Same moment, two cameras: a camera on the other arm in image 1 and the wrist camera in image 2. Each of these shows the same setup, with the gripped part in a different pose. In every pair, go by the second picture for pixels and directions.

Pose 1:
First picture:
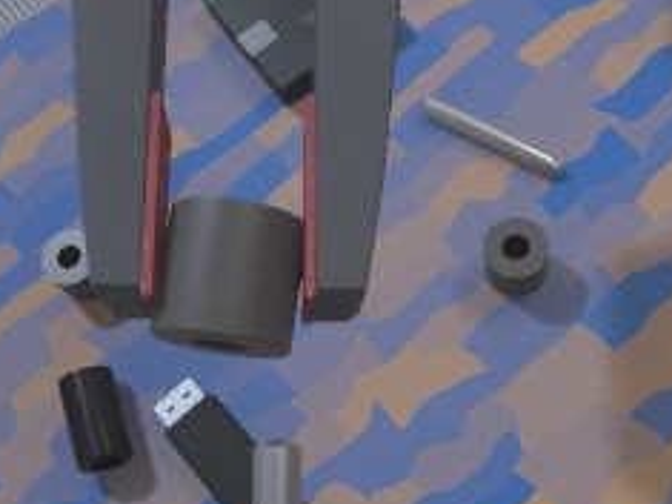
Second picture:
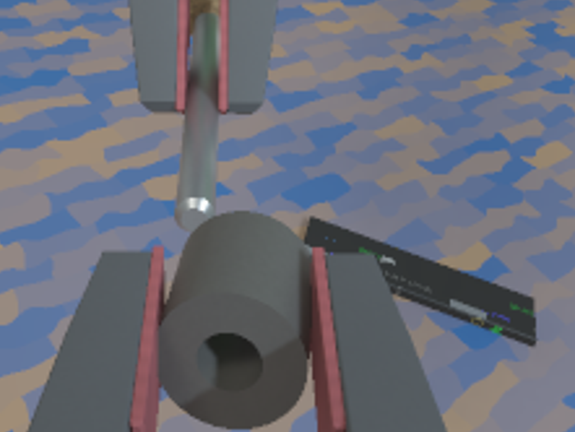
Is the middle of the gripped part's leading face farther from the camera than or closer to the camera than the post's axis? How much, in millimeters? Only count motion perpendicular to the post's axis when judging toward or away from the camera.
closer, 1.2 mm
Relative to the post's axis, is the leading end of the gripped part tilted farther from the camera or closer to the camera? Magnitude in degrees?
farther, 4°
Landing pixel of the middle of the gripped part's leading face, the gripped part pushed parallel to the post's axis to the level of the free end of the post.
(246, 214)

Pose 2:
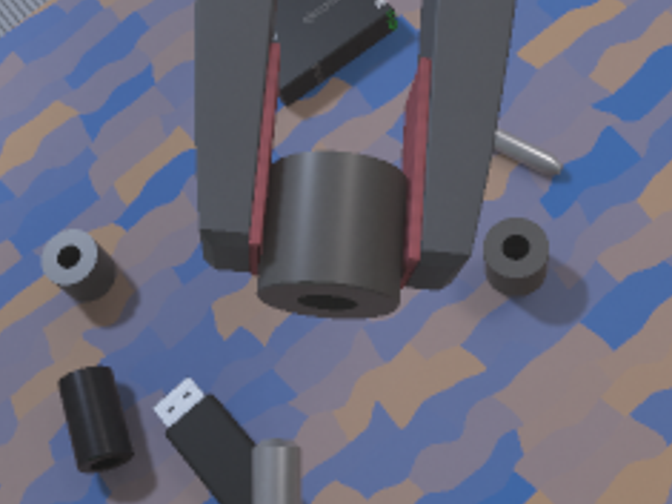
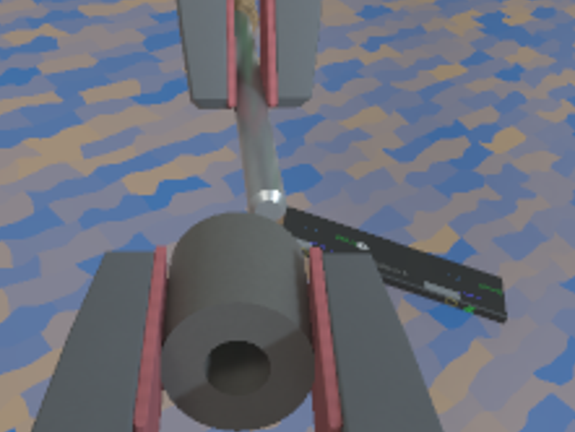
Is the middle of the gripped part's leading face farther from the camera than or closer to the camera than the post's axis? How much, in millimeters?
closer, 4.6 mm
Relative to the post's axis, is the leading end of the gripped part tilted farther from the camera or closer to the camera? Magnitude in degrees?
farther, 2°
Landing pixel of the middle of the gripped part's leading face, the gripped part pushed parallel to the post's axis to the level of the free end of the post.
(229, 190)

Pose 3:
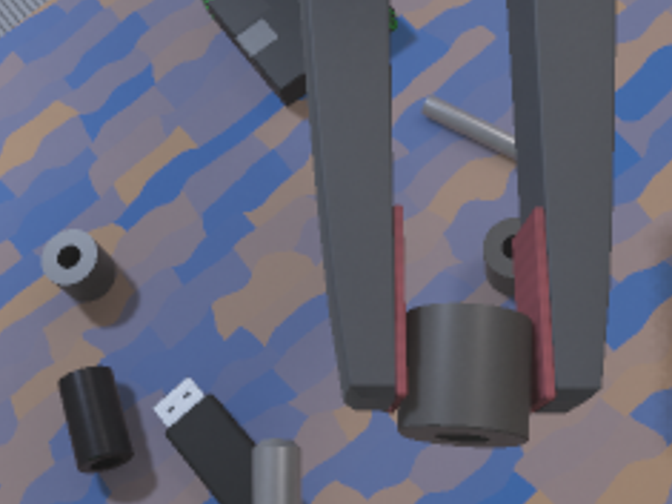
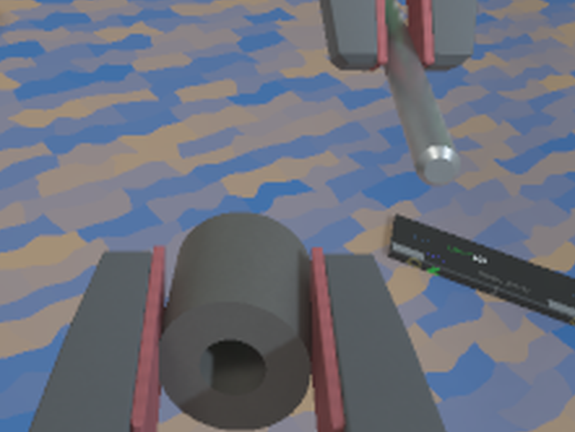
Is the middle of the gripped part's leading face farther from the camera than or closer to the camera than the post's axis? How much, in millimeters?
farther, 8.9 mm
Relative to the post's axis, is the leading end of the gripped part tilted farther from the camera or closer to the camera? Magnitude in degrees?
farther, 1°
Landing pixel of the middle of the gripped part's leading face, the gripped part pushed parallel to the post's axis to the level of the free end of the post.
(244, 257)

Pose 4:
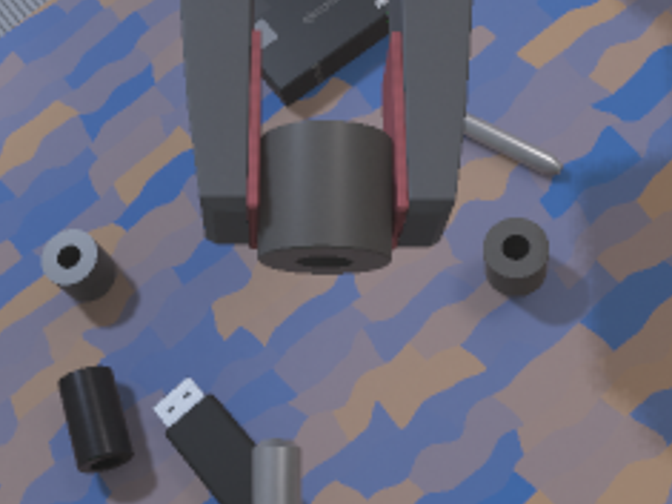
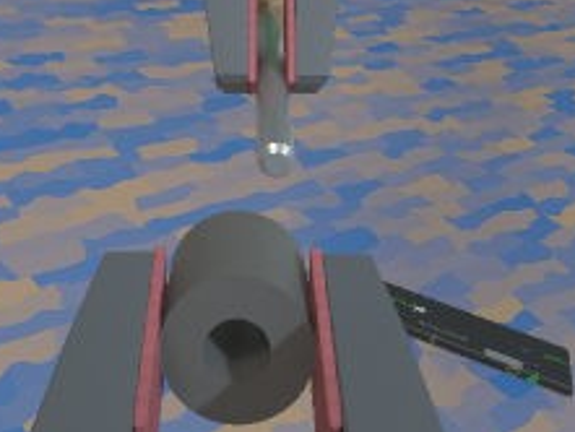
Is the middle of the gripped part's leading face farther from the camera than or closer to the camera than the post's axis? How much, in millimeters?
farther, 2.8 mm
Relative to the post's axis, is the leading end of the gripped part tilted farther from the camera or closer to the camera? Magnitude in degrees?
farther, 6°
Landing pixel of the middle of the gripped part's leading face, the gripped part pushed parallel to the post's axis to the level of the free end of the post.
(238, 181)

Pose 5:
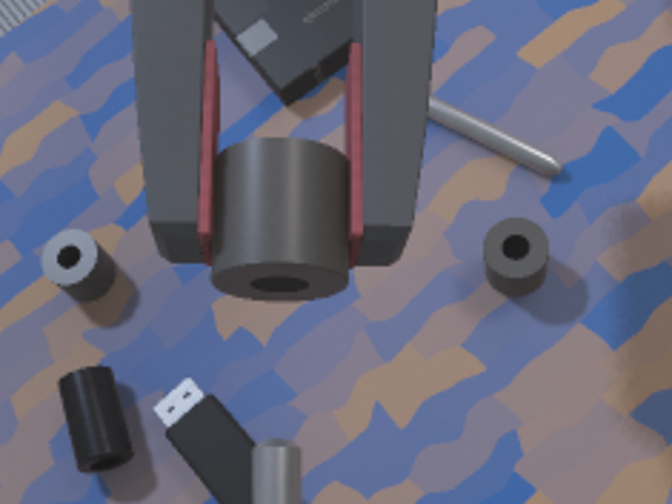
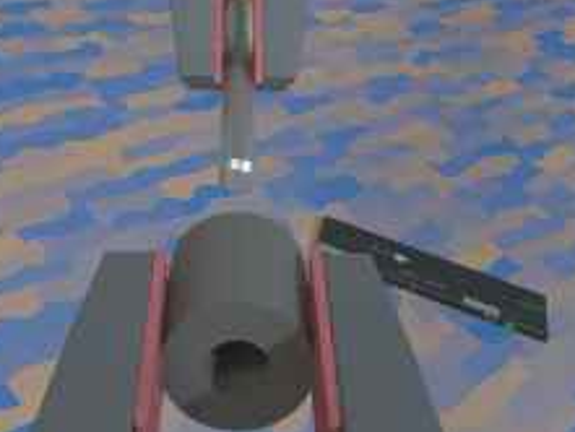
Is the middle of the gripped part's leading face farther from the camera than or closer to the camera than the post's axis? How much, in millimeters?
0.0 mm
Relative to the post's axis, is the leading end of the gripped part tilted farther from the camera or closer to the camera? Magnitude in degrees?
0°
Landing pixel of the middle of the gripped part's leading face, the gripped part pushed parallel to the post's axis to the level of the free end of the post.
(237, 180)

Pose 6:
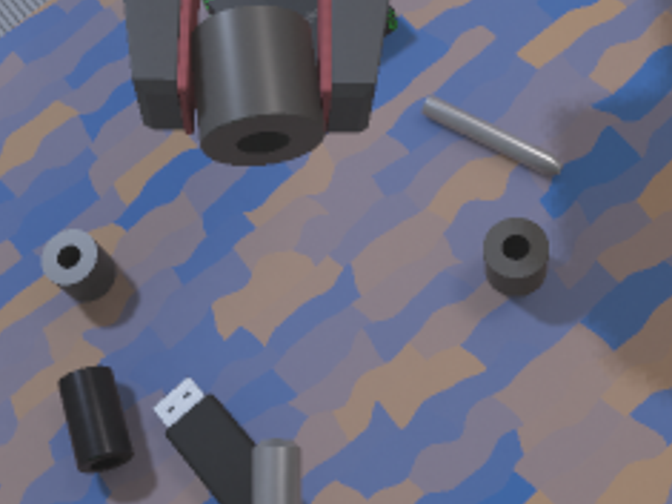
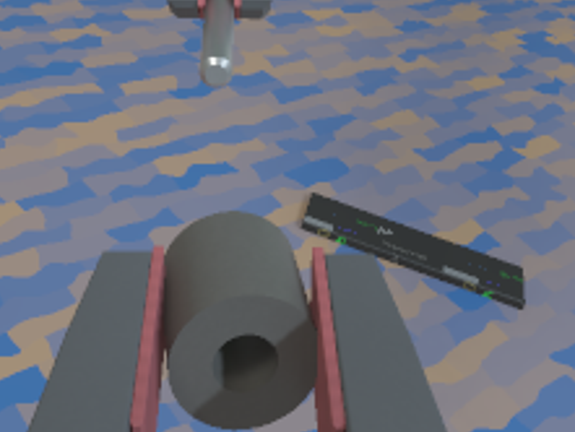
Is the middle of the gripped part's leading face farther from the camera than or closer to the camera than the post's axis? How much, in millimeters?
farther, 7.1 mm
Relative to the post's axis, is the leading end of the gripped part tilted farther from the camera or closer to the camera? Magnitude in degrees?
farther, 1°
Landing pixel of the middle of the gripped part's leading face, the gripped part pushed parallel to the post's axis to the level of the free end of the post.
(230, 112)
